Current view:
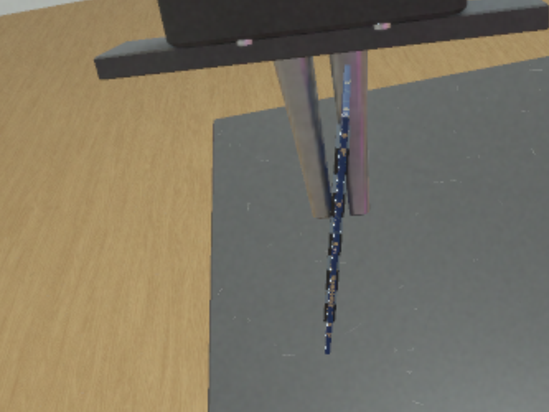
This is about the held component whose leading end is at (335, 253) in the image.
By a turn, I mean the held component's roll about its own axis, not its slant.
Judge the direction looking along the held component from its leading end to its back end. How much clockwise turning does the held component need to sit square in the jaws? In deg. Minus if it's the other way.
-11.3
